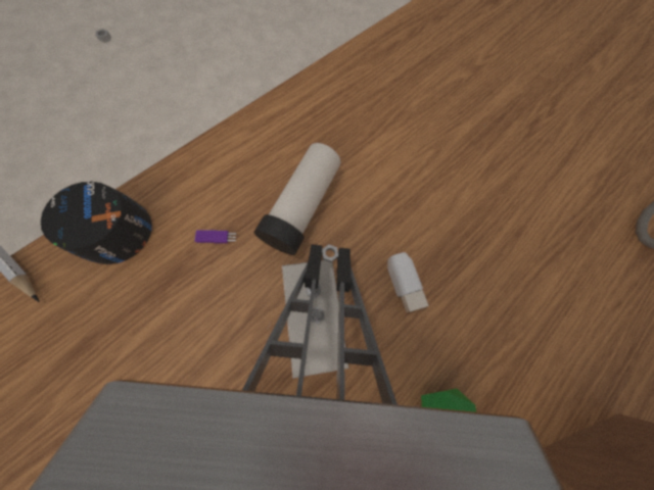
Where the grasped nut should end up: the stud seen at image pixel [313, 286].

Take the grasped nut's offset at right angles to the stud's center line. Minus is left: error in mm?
10.1 mm
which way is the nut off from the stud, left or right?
right
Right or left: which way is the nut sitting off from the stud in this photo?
right
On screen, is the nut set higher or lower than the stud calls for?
higher
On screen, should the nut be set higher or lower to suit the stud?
lower
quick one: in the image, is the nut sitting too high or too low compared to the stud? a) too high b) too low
a
